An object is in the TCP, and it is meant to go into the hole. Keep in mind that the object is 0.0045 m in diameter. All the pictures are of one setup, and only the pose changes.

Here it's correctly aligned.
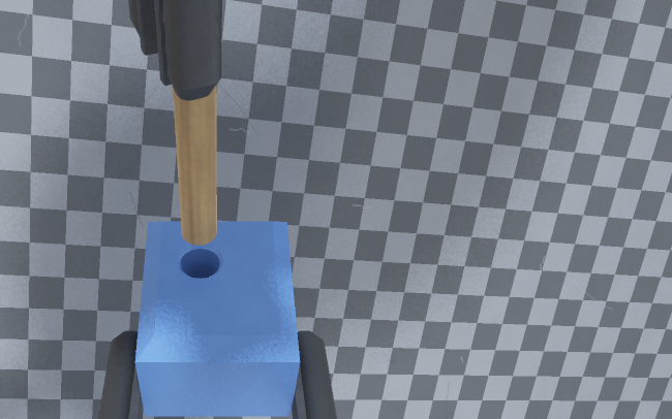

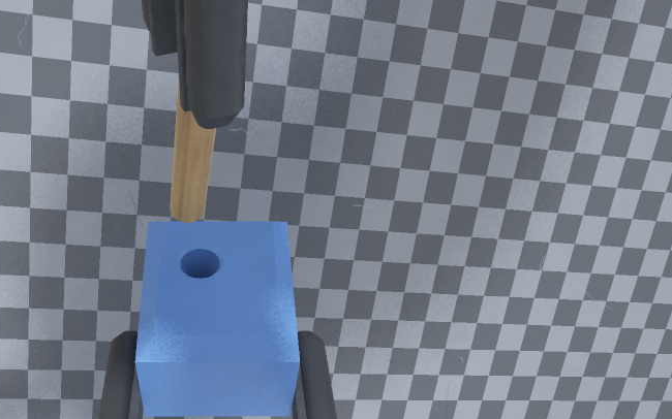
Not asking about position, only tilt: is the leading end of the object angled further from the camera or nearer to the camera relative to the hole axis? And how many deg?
10° further
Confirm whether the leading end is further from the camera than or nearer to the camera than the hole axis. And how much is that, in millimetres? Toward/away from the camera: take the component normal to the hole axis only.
3.9 mm further
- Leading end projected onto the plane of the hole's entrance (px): (188, 240)
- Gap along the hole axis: 5.7 mm

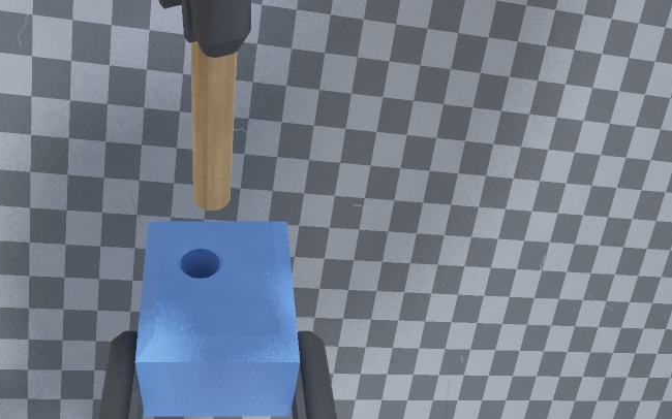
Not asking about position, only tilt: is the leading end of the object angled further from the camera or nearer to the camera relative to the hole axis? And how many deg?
3° further
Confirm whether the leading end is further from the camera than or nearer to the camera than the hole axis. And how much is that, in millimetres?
1.1 mm further
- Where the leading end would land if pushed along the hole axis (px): (212, 255)
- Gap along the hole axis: 10.1 mm

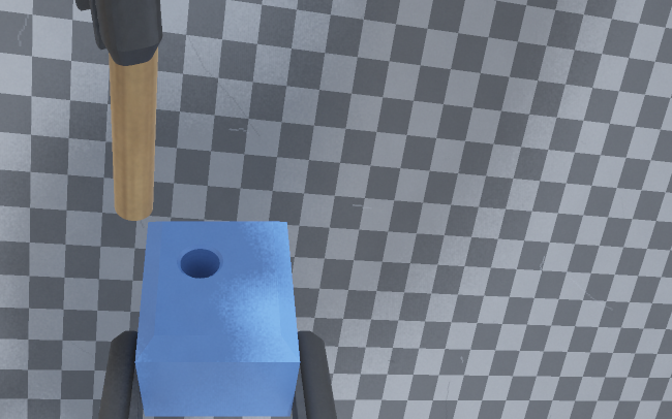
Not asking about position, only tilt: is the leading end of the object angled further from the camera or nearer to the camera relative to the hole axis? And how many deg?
4° further
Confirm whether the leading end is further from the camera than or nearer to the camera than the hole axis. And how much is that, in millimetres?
1.3 mm nearer
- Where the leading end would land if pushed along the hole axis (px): (142, 272)
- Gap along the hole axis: 11.6 mm

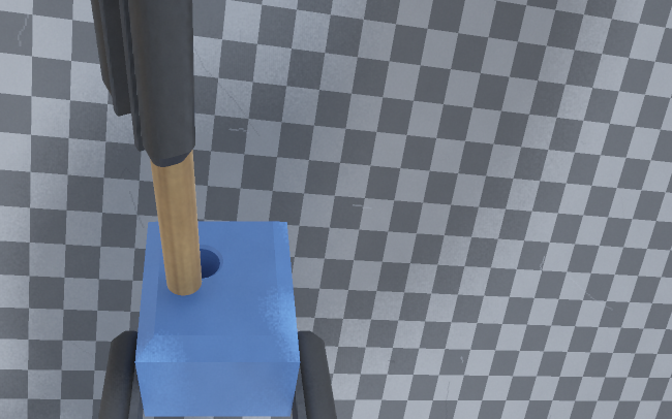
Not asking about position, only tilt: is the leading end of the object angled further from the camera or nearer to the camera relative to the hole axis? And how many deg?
1° nearer
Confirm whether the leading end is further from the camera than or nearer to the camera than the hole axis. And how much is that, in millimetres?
4.7 mm nearer
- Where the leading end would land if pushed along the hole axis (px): (184, 288)
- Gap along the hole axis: 0.9 mm
